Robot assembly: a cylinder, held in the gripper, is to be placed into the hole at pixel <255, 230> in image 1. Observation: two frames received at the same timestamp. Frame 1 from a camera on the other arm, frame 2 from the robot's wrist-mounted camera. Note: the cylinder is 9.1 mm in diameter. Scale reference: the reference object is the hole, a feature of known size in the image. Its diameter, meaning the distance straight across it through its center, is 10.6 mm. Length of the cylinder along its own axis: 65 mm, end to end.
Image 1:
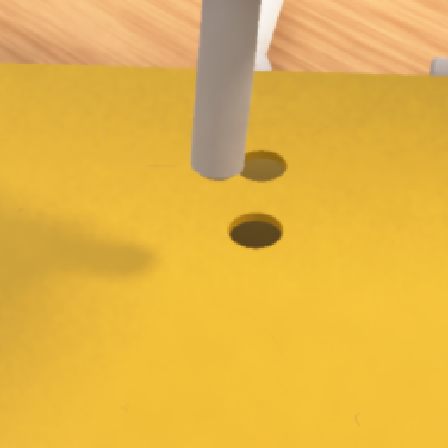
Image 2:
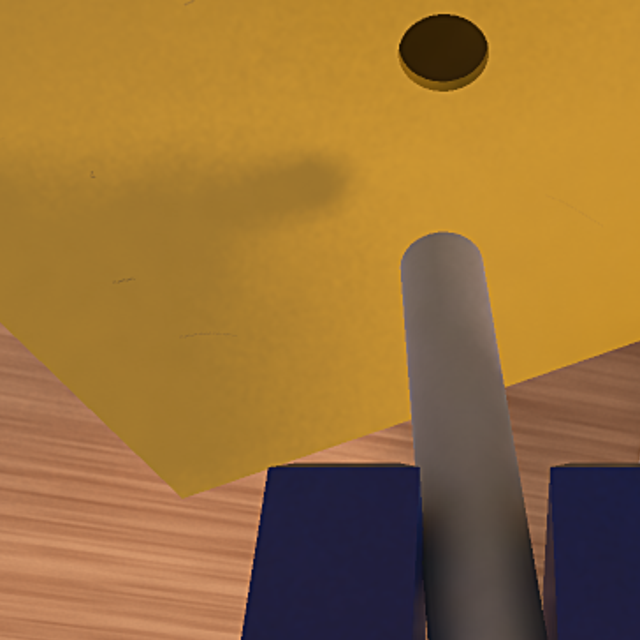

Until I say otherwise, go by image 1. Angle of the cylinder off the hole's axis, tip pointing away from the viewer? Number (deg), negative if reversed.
-5
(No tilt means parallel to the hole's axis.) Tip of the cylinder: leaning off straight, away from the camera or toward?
Toward
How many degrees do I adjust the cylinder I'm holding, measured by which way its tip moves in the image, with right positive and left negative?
6°
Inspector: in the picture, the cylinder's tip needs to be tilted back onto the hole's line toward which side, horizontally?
Right
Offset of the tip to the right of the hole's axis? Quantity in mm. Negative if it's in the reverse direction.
-7.0
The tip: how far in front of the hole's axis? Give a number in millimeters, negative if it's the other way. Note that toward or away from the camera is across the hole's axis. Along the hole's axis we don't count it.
+10.1
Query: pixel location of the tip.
(216, 170)
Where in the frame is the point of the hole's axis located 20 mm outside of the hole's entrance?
(255, 146)
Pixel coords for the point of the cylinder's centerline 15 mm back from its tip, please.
(223, 91)
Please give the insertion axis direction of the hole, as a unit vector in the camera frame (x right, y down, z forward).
[0.01, 0.71, 0.70]
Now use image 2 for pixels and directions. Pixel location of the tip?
(441, 260)
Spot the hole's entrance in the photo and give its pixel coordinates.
(443, 53)
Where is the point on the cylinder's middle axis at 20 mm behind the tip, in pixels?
(455, 376)
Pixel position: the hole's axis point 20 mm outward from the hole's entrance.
(449, 157)
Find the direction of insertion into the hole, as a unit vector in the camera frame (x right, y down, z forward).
[-0.05, -0.66, 0.75]
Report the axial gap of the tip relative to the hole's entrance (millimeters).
22.4
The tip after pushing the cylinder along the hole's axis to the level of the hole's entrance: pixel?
(436, 138)
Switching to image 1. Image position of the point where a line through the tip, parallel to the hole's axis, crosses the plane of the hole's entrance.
(219, 266)
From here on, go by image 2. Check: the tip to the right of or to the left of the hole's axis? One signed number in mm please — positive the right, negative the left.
-1.4
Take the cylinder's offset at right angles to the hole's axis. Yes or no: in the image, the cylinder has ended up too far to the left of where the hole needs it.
Yes
